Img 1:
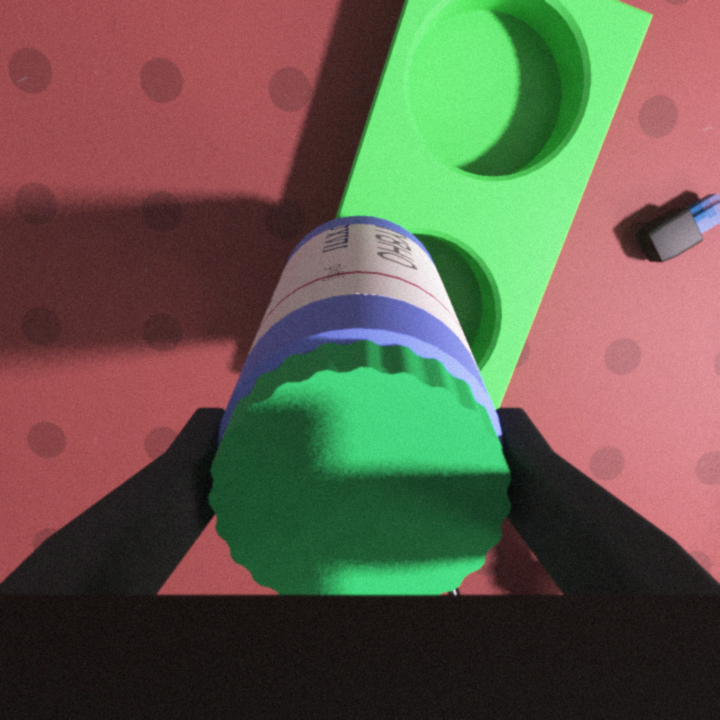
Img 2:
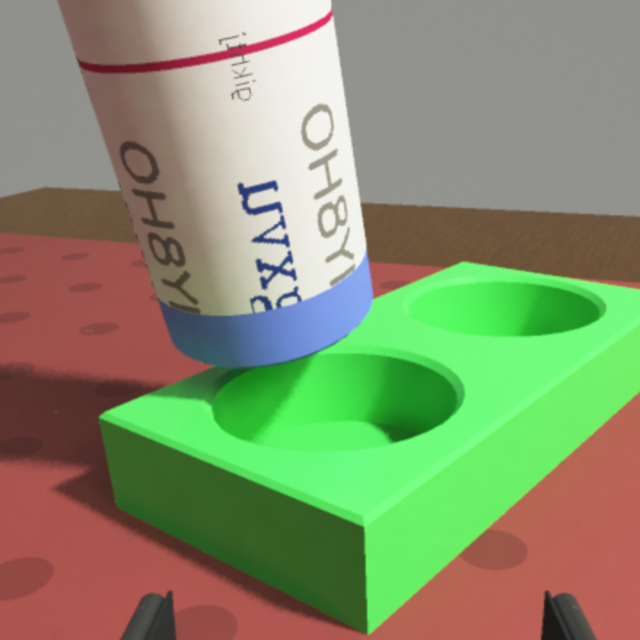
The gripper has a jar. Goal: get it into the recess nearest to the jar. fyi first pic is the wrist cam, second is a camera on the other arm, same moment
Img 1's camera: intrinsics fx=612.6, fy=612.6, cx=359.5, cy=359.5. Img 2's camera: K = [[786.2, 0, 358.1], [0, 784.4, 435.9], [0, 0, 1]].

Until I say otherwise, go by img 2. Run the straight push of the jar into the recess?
No. Swing the jar's tail end 7 degrees right and 10 degrees to the far side, pivoting on its leading end. Move the jar 15.6 mm right and 19.8 mm to the near side. Then push it straight in.
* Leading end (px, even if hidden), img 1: [360, 293]
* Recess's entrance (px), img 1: [414, 318]
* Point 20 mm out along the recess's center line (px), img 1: [421, 325]
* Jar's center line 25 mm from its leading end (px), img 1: [360, 316]
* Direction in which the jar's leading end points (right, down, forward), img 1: [0.00, -0.41, 0.91]
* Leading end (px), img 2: [272, 315]
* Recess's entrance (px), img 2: [334, 390]
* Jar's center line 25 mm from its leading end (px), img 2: [253, 233]
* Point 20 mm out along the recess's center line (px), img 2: [330, 320]
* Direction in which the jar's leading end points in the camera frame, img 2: [0.14, 0.78, 0.61]
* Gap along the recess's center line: 15.6 mm
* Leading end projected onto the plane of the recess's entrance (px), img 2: [276, 366]
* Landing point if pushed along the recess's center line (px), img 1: [358, 289]

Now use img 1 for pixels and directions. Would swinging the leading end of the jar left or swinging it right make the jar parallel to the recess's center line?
Left
